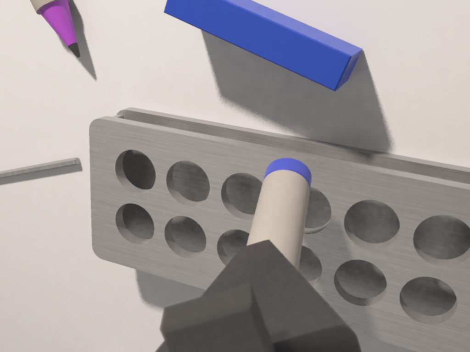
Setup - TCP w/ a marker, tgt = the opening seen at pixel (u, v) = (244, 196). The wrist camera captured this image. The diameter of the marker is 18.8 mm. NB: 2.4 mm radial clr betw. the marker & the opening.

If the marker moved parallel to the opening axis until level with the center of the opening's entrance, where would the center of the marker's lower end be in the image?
(300,161)

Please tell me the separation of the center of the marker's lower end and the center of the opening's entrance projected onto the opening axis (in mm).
19.7

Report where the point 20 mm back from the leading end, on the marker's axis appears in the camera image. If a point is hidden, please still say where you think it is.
(281,208)

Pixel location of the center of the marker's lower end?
(288,174)

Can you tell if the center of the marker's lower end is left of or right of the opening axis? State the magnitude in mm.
26.2 mm right

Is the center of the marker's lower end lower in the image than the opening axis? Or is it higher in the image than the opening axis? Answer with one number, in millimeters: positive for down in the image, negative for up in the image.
-20.5

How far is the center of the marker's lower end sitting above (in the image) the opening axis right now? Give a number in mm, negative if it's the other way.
20.5

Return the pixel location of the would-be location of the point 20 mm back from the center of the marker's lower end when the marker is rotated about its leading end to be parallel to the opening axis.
(274,191)

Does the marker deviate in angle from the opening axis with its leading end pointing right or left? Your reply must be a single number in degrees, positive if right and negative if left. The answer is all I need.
-8

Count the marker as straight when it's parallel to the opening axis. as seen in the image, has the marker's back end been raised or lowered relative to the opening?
it's been lowered.

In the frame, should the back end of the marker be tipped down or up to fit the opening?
up

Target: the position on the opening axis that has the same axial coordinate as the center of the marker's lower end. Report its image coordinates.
(228,212)

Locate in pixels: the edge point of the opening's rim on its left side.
(221,193)
